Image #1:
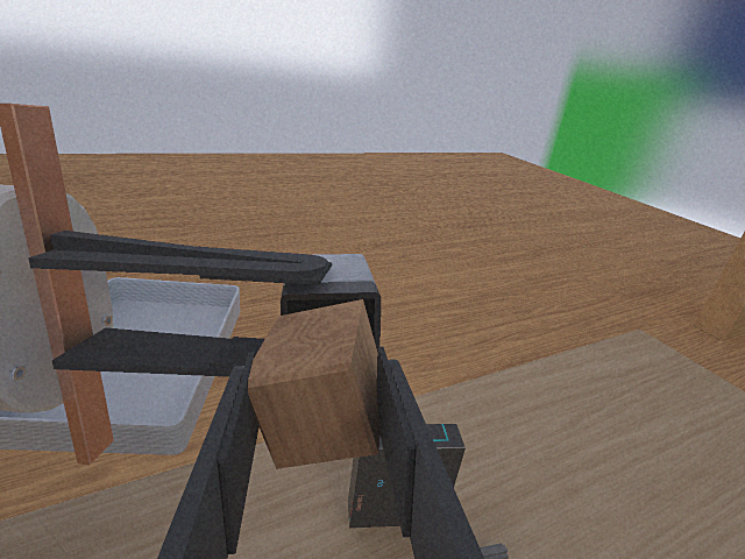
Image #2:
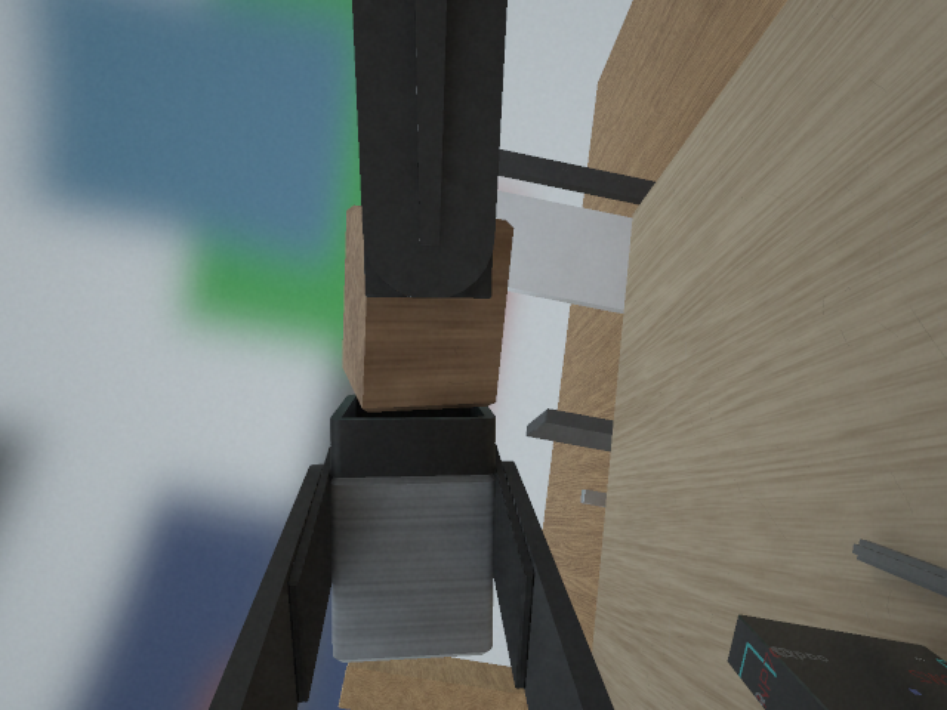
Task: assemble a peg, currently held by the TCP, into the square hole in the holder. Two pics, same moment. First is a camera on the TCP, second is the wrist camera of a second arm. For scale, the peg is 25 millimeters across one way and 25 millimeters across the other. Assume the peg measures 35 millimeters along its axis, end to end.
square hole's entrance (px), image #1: (331, 339)
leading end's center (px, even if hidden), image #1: (332, 344)
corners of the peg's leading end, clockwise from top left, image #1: (284, 317), (360, 302), (378, 369), (307, 382)
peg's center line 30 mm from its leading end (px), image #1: (314, 409)
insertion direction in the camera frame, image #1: [-0.13, -0.31, 0.94]
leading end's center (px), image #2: (414, 389)
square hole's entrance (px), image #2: (414, 405)
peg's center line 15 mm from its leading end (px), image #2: (418, 315)
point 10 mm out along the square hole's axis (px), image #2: (414, 355)
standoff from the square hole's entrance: 3.2 mm
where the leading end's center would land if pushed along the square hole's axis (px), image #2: (414, 405)
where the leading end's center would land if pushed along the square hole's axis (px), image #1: (332, 339)
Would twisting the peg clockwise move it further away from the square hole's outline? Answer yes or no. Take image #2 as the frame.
No
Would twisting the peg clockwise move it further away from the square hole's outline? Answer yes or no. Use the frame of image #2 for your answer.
No
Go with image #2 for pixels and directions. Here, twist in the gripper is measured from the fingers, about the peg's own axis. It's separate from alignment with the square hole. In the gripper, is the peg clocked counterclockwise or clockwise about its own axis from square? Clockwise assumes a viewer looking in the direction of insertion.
counterclockwise
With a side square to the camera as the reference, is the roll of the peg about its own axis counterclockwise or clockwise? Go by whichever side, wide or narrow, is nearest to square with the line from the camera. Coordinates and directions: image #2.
counterclockwise
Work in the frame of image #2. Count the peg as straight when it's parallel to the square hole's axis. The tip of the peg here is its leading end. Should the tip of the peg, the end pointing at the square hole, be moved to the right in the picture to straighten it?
Yes
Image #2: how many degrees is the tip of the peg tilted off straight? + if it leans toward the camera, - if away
-11°
